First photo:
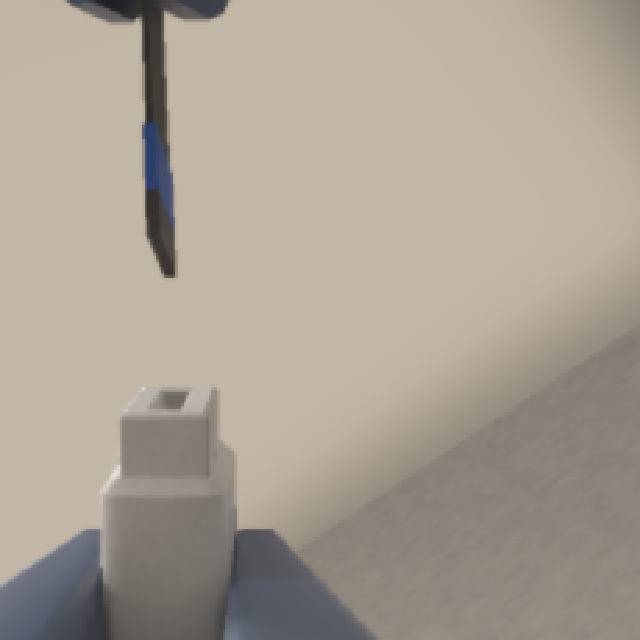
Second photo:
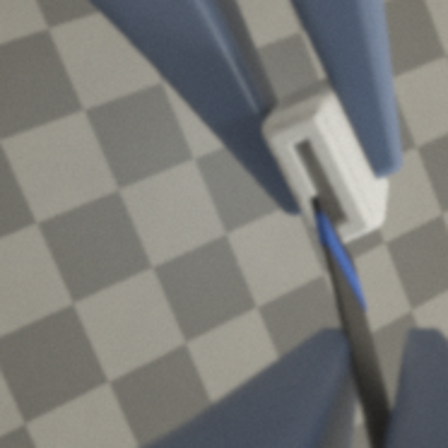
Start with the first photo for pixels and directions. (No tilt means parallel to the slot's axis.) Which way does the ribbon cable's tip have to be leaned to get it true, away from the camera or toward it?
Away

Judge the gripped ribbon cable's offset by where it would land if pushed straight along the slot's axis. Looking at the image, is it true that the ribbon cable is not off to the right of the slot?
Yes

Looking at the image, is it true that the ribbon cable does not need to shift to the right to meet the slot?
No

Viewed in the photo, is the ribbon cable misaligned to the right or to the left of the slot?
Left

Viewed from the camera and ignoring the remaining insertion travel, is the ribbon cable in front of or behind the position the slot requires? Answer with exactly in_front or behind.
behind

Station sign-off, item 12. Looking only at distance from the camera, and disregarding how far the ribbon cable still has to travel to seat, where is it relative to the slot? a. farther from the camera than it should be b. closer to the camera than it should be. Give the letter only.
a
